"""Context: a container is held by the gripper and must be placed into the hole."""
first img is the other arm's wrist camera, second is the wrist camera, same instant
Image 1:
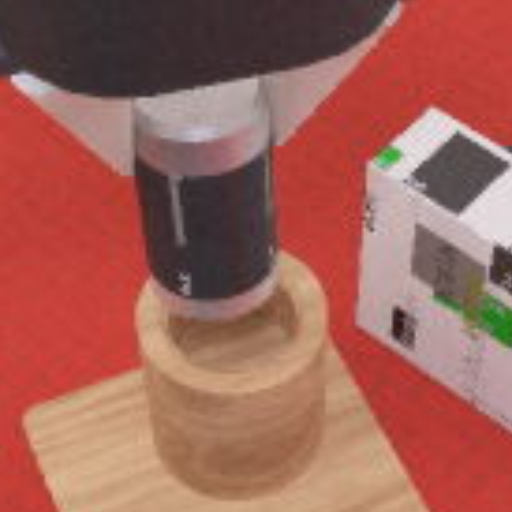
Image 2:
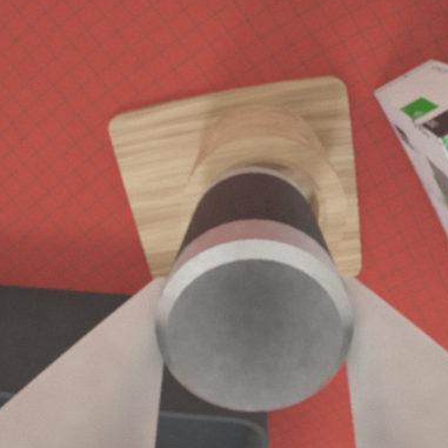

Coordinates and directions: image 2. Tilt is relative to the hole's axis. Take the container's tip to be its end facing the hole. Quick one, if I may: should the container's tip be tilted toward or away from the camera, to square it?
Toward
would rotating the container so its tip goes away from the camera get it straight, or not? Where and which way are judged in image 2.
no
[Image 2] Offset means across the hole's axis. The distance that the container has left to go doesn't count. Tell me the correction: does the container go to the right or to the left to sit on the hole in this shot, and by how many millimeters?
To the right, 3 millimeters
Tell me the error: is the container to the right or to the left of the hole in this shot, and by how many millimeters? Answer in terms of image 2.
To the left, 3 millimeters
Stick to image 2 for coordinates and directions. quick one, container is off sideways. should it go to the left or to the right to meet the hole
to the right
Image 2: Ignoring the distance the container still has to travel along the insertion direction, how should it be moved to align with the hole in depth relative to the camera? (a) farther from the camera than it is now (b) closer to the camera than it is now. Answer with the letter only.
a
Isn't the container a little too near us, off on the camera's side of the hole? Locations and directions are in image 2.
Yes
